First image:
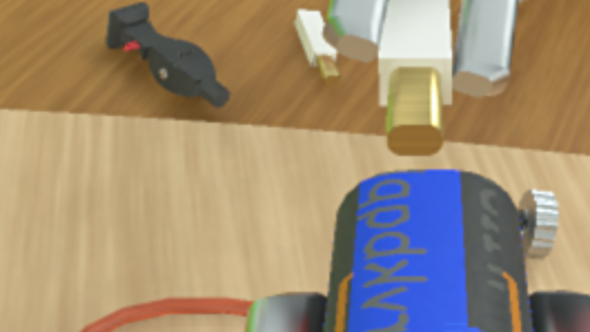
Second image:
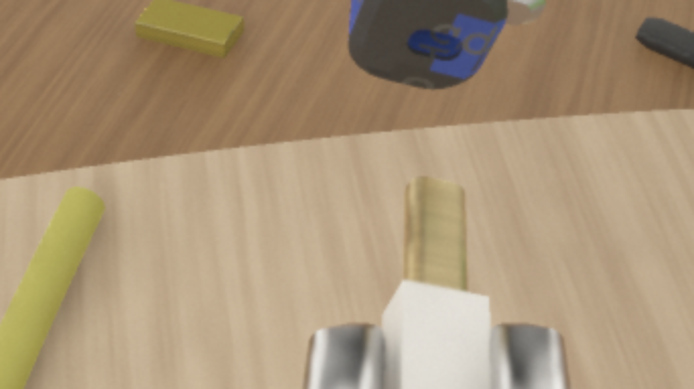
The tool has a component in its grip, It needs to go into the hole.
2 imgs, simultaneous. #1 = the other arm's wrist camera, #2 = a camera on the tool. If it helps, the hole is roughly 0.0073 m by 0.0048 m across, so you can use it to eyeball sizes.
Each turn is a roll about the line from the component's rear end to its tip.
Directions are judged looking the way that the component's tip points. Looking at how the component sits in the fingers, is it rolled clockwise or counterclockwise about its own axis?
Clockwise
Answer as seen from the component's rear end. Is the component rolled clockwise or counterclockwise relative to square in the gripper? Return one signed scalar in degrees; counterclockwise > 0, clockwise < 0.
-20
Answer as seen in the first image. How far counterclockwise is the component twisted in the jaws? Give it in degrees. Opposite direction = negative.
20
